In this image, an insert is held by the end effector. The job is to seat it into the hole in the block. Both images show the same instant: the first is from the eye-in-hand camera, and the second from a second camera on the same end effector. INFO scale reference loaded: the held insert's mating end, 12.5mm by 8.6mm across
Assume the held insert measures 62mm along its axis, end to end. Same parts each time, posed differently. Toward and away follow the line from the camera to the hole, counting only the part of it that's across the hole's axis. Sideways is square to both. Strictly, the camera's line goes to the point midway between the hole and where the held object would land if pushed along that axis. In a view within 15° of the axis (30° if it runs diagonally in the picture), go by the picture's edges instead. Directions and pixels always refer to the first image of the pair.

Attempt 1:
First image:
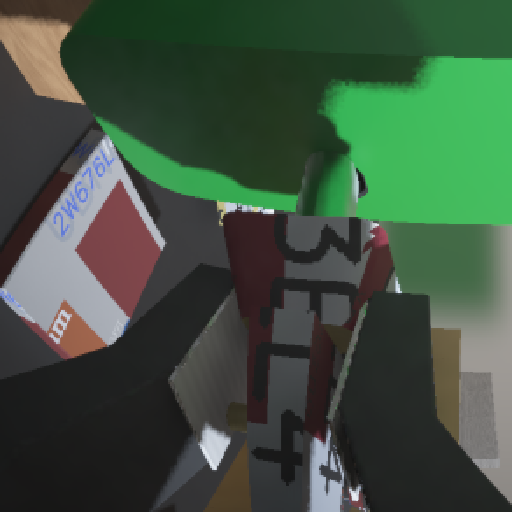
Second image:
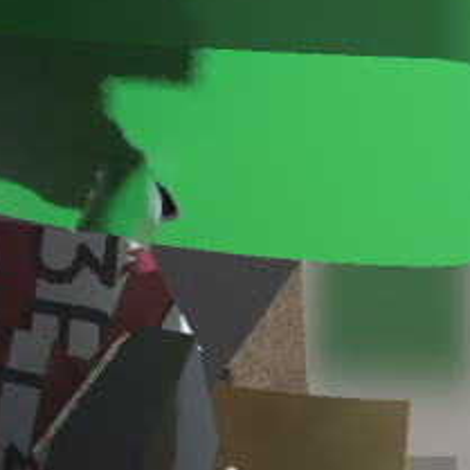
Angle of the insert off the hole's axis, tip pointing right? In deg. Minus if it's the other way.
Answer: -1

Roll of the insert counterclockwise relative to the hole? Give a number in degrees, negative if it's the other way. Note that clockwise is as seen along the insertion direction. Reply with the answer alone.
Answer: 0

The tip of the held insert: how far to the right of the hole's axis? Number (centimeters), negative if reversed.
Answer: -0.1

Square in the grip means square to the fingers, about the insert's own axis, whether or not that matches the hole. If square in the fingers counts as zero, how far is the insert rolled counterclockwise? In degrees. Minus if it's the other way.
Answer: 0

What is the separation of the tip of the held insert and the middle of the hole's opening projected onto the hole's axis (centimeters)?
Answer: 0.1

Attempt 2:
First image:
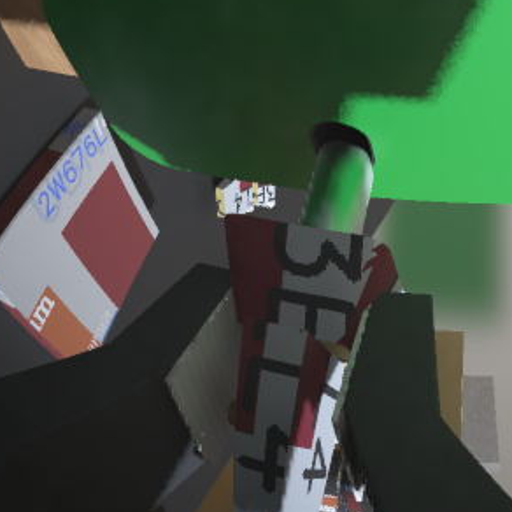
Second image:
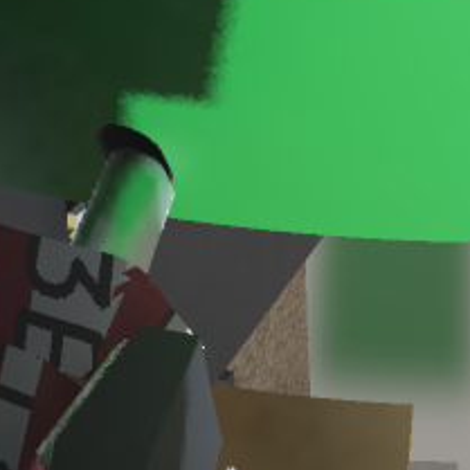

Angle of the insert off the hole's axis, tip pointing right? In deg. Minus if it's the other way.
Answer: 2

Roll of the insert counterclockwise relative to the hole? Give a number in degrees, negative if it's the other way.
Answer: 0

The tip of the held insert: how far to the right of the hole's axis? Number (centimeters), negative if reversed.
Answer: 0.1

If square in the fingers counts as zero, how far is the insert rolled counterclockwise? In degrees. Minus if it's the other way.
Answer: 0

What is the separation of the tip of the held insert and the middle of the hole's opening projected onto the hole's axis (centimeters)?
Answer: 0.0

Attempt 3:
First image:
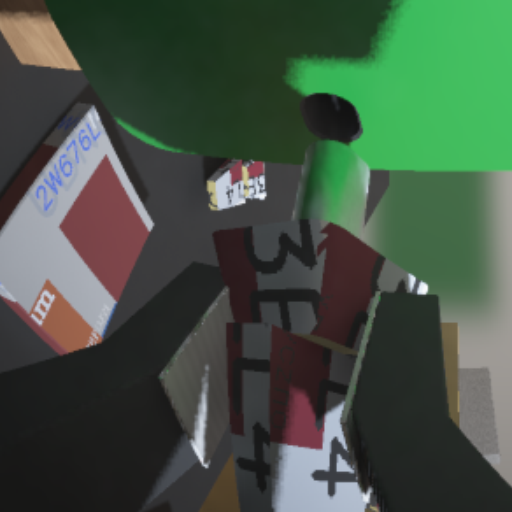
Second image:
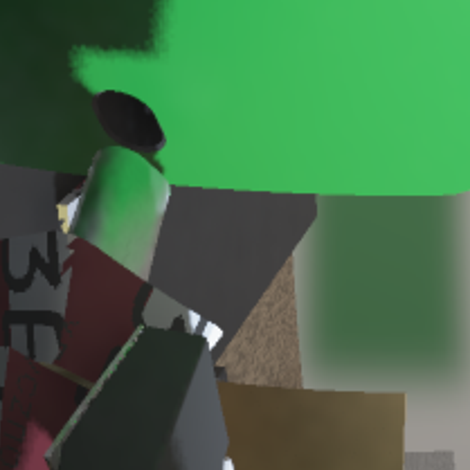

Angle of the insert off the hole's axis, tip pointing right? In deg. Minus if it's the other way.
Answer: 0

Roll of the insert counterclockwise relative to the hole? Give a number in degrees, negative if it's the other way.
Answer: 24

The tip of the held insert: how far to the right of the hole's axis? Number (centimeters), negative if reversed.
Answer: 0.2

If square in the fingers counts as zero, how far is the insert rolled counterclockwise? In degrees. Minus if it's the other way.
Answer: 24

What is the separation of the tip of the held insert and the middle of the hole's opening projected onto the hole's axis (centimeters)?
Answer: 0.6
